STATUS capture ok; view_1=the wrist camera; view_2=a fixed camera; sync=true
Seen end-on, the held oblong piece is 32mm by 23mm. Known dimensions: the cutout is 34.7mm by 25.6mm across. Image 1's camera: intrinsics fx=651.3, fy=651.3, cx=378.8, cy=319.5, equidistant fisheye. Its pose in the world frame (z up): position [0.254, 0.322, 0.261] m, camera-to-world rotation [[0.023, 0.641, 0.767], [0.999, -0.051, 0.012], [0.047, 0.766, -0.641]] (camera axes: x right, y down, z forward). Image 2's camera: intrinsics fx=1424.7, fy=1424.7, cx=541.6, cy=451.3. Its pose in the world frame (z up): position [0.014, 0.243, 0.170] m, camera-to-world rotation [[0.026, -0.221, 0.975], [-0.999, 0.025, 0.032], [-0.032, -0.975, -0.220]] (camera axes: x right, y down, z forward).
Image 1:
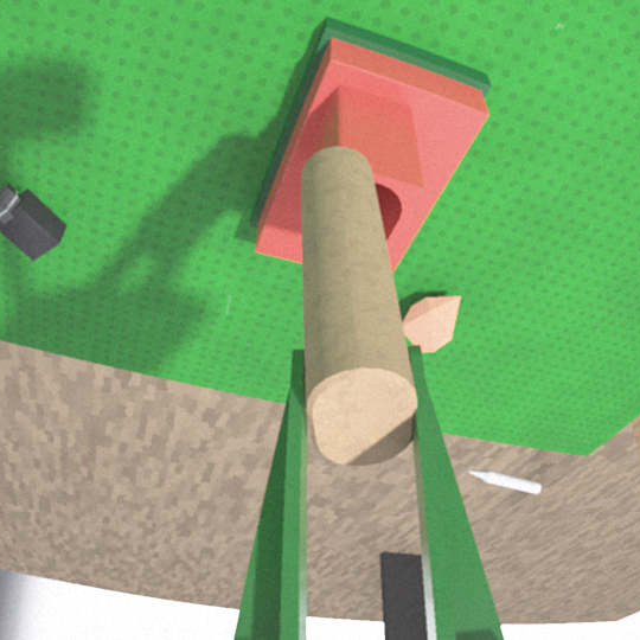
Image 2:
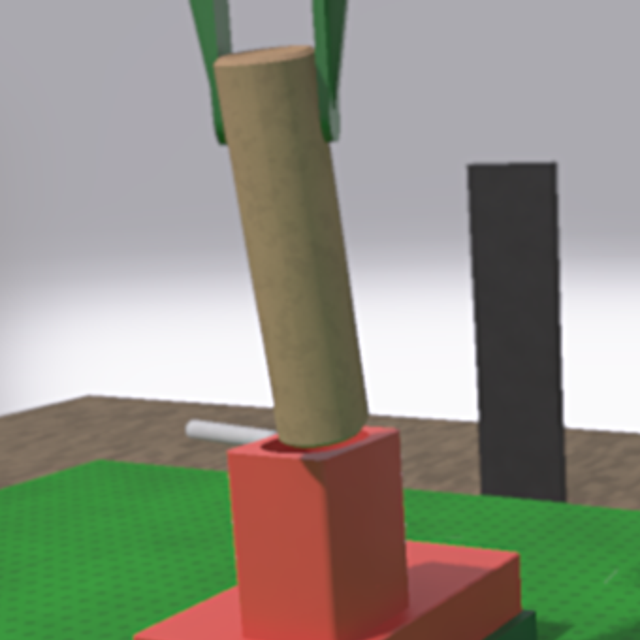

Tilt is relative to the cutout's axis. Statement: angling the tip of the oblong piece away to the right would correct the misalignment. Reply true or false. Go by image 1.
true

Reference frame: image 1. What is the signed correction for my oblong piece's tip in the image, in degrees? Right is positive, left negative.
3°

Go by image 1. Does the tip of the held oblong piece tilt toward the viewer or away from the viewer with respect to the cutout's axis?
Away

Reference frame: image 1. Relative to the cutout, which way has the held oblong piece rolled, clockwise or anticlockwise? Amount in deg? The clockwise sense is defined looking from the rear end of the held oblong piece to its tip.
Anticlockwise, 23 degrees

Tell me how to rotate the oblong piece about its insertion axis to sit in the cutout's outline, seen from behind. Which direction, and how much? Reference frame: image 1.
Clockwise, 23 degrees

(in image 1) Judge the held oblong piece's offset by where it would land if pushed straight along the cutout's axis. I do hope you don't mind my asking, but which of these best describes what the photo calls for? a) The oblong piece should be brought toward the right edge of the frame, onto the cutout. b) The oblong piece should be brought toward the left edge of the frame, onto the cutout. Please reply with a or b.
a

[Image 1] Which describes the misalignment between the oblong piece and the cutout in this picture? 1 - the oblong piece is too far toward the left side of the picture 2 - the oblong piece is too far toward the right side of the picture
1

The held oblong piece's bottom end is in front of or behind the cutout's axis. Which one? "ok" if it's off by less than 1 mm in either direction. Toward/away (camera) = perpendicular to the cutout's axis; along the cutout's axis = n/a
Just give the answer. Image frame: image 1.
In front

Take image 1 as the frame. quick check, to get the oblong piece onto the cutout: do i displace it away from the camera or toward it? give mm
away from the camera, 20.5 mm

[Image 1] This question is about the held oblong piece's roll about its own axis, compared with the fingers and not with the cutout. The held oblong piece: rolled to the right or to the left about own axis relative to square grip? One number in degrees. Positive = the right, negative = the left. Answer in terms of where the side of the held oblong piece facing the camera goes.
-1
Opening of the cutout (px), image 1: [361, 219]
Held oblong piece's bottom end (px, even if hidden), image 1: [337, 188]
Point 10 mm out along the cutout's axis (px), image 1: [361, 238]
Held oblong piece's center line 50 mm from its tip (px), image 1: [347, 284]
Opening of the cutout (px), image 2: [315, 440]
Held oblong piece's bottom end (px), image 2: [325, 427]
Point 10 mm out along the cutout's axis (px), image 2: [313, 405]
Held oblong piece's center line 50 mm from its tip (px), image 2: [296, 244]
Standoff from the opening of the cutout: 7.8 mm
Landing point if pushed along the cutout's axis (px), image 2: [327, 456]
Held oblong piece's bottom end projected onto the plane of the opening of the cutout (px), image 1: [337, 174]

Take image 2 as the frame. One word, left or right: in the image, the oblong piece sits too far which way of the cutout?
right
